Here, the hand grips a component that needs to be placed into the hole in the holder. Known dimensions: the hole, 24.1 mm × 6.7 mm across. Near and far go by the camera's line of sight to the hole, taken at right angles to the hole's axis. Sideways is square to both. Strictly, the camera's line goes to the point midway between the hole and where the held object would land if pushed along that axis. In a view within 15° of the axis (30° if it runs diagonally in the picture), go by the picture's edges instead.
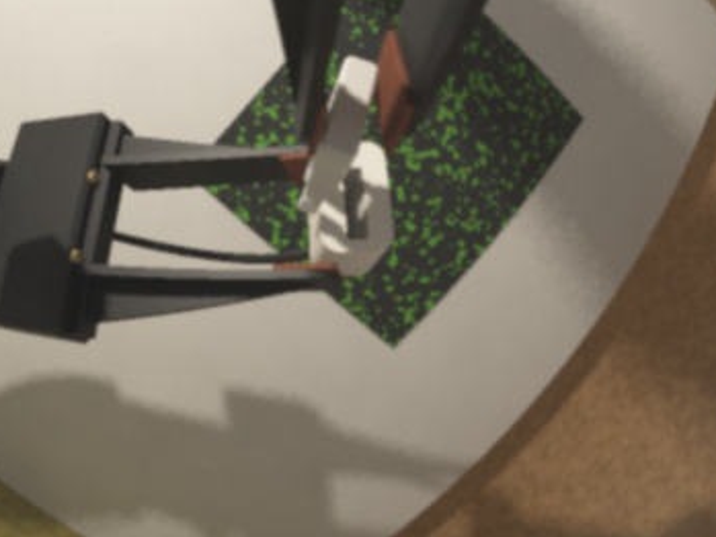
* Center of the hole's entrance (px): (355, 202)
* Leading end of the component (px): (316, 181)
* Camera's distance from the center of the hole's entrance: 15.4 cm
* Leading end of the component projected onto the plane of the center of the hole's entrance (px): (315, 182)

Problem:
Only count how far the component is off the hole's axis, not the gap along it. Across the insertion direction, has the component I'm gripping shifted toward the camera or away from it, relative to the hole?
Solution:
It has shifted away from the camera.

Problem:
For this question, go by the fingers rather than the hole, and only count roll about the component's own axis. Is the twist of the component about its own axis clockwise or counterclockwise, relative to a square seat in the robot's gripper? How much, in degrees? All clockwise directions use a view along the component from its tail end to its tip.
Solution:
Clockwise, 21.3 deg

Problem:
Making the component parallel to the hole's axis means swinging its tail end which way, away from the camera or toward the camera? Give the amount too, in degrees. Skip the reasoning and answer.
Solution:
Away, 1.3 deg

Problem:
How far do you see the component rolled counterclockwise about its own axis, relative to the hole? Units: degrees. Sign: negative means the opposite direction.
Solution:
-19.3
